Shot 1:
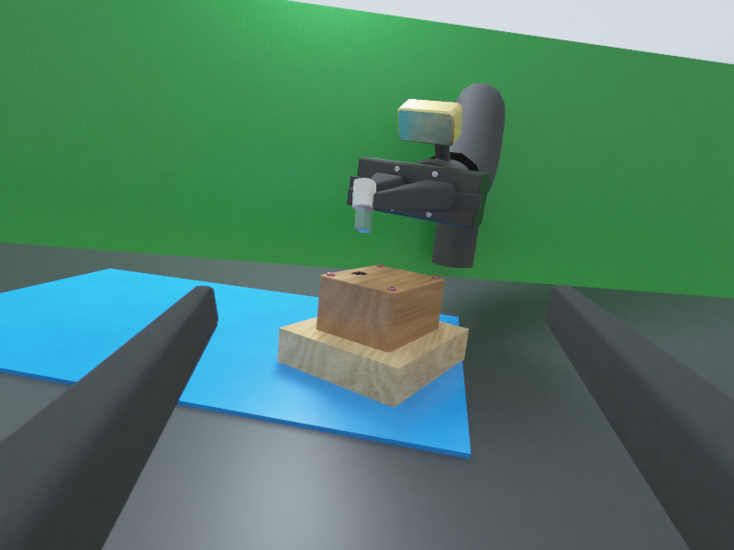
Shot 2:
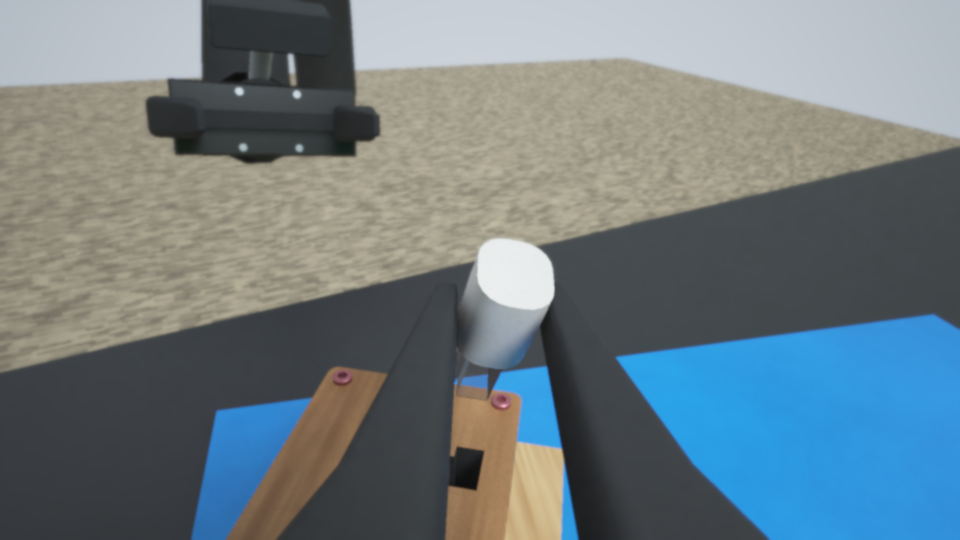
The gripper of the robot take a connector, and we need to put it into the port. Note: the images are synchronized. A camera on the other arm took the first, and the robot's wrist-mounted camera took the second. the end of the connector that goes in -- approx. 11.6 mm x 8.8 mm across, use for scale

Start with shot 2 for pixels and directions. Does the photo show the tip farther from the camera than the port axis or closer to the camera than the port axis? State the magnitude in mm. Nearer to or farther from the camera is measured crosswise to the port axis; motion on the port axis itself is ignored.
closer, 0.1 mm
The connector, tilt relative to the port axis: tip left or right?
left
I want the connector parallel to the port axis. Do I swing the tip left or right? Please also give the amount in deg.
right, 11 deg
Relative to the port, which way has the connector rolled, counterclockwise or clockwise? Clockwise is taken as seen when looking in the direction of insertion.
counterclockwise
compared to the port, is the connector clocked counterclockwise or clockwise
counterclockwise
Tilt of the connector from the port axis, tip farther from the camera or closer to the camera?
farther
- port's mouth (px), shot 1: (358, 273)
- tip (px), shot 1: (362, 230)
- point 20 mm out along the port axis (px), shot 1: (361, 243)
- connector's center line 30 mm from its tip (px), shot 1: (364, 187)
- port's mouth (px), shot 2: (466, 467)
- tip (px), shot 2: (472, 375)
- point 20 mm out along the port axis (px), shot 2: (470, 405)
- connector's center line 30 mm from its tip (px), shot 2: (510, 284)
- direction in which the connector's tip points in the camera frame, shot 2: [-0.23, 0.66, 0.71]
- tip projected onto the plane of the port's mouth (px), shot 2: (466, 468)
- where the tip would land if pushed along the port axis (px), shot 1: (358, 273)
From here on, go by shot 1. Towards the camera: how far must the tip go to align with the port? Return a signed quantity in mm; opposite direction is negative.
0.2
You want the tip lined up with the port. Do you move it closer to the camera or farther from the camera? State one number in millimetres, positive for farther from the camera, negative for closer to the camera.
-0.2
